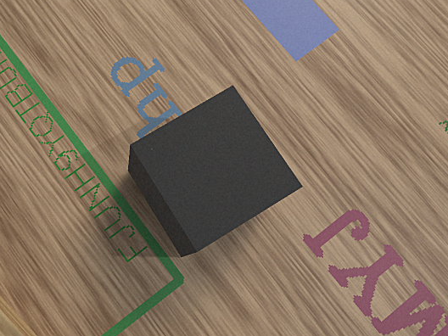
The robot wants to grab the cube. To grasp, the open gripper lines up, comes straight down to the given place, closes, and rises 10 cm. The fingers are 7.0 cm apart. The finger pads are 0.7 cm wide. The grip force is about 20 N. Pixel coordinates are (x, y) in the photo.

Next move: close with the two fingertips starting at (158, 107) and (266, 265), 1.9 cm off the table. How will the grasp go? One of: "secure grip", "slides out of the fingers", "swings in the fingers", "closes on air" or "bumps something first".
secure grip
